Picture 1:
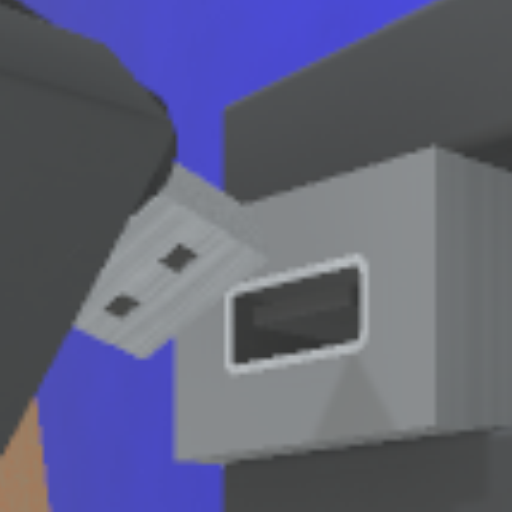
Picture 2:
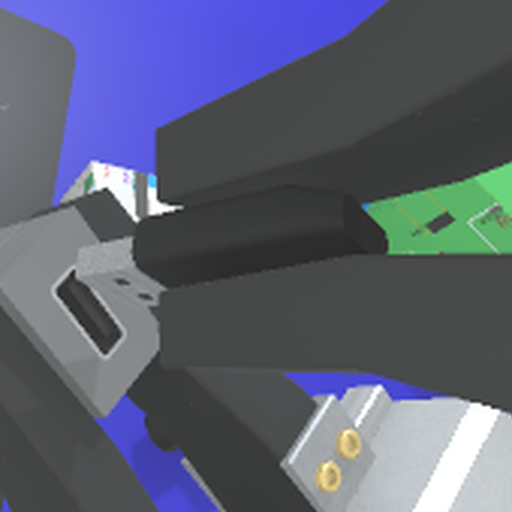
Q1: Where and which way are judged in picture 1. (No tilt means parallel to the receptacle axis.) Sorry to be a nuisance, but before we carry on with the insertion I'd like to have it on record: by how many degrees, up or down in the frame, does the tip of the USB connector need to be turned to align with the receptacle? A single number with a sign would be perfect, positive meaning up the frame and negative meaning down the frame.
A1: +12°
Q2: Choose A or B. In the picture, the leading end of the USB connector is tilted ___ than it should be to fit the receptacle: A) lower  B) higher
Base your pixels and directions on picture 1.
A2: A
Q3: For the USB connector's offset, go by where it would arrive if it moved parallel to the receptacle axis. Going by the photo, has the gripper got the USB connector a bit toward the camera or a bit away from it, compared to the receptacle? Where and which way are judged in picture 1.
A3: A bit away from the camera, 4 mm.
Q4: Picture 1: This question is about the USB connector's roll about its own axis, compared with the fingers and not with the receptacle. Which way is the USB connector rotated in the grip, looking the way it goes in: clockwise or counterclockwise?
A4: clockwise
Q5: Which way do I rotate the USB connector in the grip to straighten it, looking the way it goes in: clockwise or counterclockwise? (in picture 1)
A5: counterclockwise
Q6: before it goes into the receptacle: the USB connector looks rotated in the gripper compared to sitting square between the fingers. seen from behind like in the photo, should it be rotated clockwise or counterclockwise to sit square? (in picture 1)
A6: counterclockwise
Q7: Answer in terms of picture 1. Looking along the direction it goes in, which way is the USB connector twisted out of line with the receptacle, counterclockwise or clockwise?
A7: It's twisted 29° counterclockwise out of line.
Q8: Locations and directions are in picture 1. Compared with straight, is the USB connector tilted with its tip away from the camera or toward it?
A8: It's tilted with its tip away from the camera.
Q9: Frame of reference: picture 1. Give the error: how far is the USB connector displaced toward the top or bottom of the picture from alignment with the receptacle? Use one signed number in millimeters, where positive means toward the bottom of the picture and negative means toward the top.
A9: -1 mm
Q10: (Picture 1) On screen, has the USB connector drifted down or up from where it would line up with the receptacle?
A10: Up
